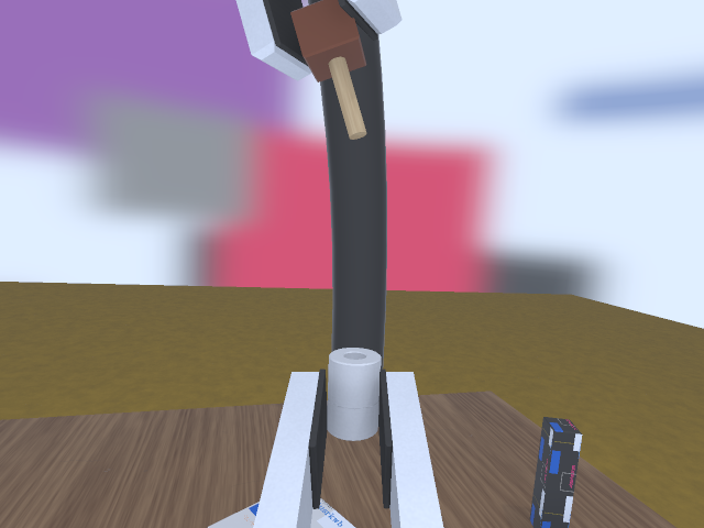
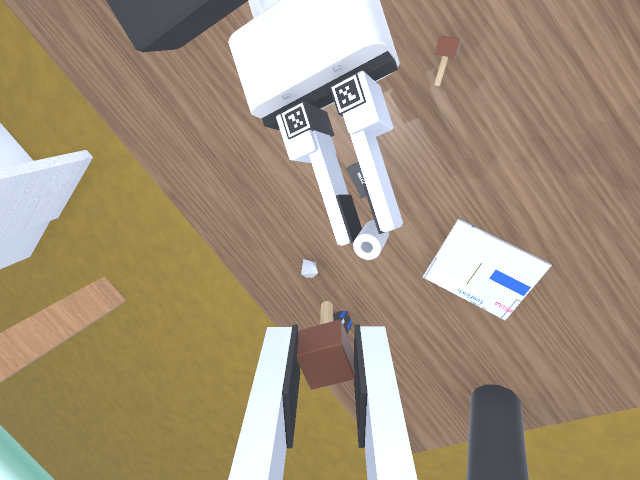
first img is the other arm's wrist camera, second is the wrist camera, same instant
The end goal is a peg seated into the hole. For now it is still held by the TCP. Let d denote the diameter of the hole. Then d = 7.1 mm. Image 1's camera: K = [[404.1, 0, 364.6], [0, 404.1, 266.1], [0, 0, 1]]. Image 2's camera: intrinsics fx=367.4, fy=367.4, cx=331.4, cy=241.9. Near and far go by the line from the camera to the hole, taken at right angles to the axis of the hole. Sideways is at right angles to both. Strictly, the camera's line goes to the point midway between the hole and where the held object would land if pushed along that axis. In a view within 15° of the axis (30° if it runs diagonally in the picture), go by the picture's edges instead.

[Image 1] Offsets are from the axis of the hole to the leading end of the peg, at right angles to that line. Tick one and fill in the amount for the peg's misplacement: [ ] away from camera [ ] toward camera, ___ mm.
Toward camera, 3.1 mm
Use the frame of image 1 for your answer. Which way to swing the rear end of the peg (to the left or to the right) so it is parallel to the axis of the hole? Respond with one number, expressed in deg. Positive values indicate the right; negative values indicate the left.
18
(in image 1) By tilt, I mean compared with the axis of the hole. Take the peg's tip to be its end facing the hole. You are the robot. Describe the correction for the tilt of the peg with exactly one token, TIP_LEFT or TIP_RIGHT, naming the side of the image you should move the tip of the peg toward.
TIP_LEFT
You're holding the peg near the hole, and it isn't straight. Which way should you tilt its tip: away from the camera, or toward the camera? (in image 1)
away
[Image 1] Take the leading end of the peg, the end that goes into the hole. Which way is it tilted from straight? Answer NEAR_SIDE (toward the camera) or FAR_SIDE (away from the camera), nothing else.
NEAR_SIDE
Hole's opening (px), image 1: x=355, y=355
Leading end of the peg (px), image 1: x=358, y=135
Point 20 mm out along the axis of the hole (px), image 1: x=357, y=292
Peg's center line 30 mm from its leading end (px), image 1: x=329, y=37
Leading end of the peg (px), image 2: x=327, y=306
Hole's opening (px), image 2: x=366, y=247
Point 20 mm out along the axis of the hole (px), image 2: x=357, y=263
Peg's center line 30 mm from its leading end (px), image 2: x=326, y=356
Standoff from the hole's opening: 66.6 mm
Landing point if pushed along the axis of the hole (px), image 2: x=367, y=242
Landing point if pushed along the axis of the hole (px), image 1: x=350, y=358
